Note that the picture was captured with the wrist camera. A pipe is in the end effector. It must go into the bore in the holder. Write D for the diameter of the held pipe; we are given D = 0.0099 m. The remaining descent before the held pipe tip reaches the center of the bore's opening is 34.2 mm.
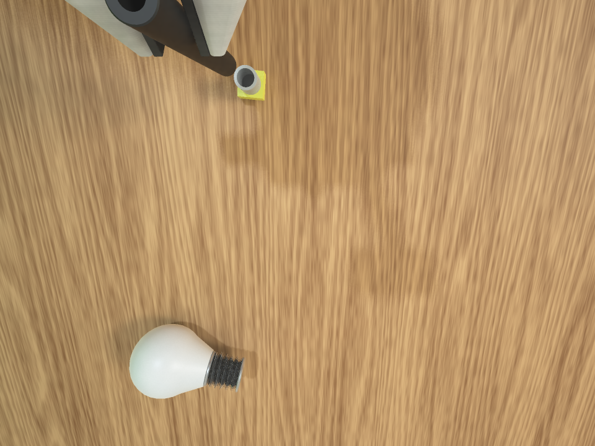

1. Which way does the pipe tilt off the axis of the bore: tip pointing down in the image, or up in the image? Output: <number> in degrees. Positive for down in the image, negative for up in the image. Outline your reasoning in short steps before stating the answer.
Tip at [225, 64]
50 mm back along its center line: [196, 43]
If it were straight, that would be at [190, 28]
The difference has a component of 14.9 px down in the image
At about 3.65 px/mm, that's 14.9 / 3.65 = 4.1 mm
Its top leans asin(4.1 / 50) = 5° that way, so its tip points up in the image
So: -5
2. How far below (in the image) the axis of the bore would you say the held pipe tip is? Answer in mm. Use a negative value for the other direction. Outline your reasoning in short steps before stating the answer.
Tip at [225, 64], bore at [245, 77]
Gap along the axis ≈ 34.2 mm
Pushed straight in, it lands at [238, 78]
Its miss has a component of 0.5 px down in the image
Scale that way ≈ 1.91 px/mm
Offset = 0.5 / 1.91 = 0.3 mm
So: +0.3
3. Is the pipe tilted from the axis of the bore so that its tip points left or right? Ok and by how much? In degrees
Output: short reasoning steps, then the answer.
Tip at [225, 64]
50 mm back along its center line: [196, 43]
If it were straight, that would be at [190, 28]
The difference has a component of 5.0 px right
At about 3.23 px/mm, that's 5.0 / 3.23 = 1.5 mm
Its top leans asin(1.5 / 50) = 2° that way, so its tip points left
So: Left, 2°
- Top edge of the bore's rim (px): [245, 68]
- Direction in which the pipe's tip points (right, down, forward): [-0.04, -0.35, 0.94]
